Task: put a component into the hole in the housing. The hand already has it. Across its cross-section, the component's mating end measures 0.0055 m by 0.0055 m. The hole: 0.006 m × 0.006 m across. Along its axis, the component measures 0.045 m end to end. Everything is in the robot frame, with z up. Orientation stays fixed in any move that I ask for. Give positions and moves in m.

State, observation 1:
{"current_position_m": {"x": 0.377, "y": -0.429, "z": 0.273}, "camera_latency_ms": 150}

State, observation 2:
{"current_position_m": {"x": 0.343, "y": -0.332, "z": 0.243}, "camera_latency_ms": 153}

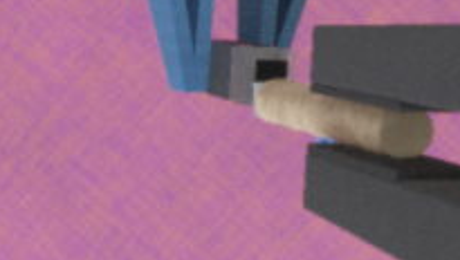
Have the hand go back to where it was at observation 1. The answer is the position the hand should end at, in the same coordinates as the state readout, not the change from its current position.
{"x": 0.377, "y": -0.429, "z": 0.273}

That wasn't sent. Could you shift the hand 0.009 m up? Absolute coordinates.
{"x": 0.343, "y": -0.332, "z": 0.252}
